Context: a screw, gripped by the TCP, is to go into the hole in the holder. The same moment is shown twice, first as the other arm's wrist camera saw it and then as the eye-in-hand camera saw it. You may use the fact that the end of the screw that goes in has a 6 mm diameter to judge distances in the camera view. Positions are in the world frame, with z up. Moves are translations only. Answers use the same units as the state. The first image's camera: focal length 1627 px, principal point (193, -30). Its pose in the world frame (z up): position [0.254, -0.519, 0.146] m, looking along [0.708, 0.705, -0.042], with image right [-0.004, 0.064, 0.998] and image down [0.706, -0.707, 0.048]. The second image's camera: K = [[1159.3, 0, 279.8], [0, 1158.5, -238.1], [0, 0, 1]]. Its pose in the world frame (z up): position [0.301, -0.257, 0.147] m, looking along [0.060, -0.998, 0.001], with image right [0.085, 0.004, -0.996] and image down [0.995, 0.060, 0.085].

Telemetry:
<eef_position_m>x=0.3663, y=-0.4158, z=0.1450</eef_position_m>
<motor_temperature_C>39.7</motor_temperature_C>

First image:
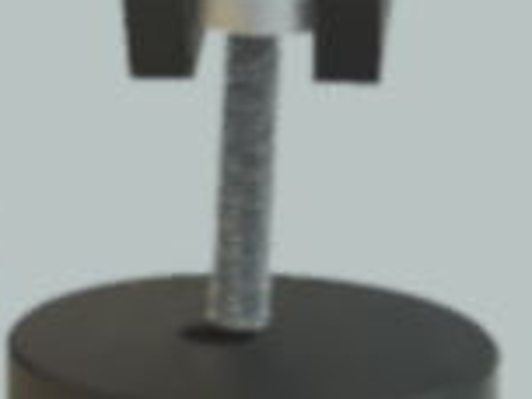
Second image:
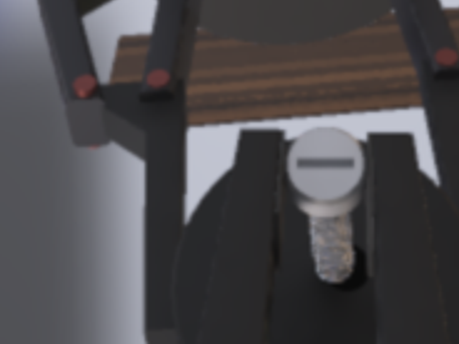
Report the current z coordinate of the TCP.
0.1450

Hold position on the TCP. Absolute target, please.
x=0.3663, y=-0.4158, z=0.1450
